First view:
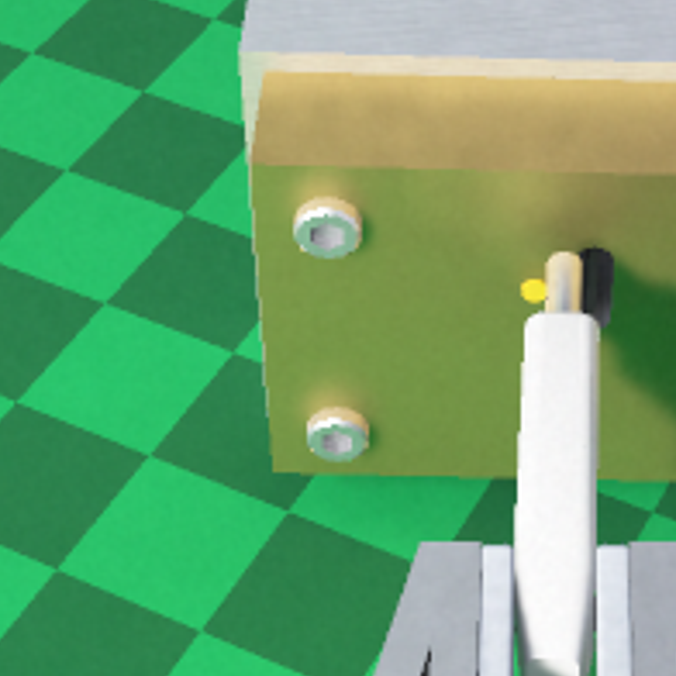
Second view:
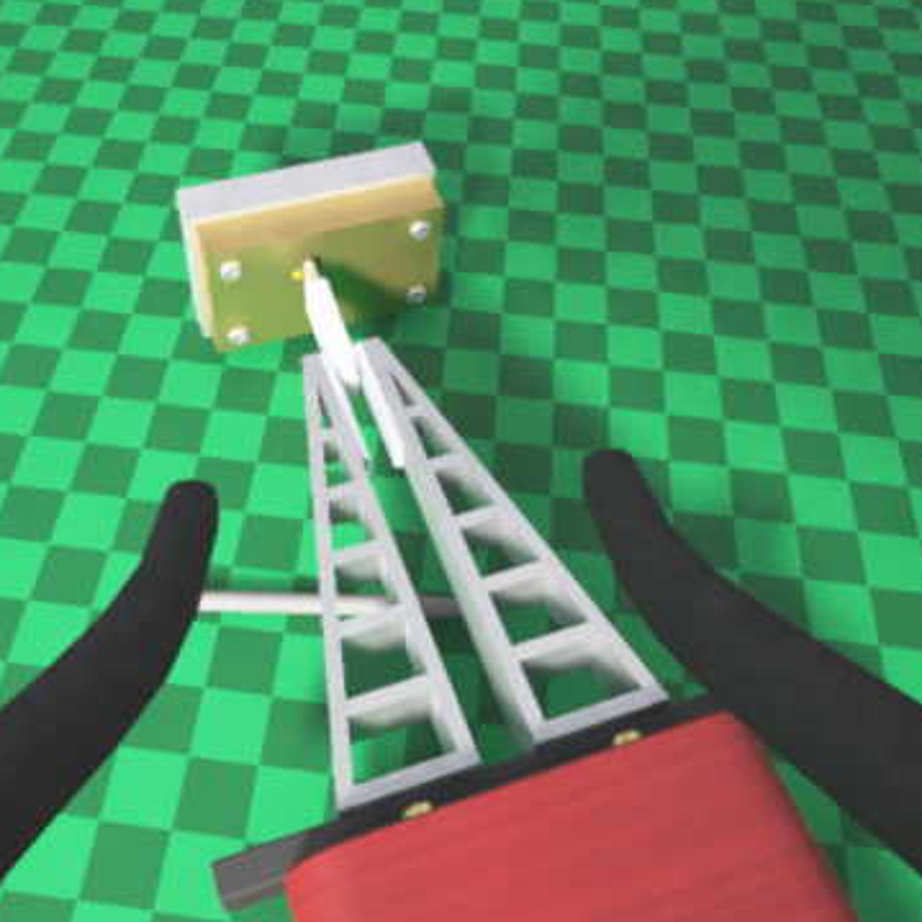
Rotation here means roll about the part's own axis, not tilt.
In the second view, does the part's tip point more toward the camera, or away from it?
away
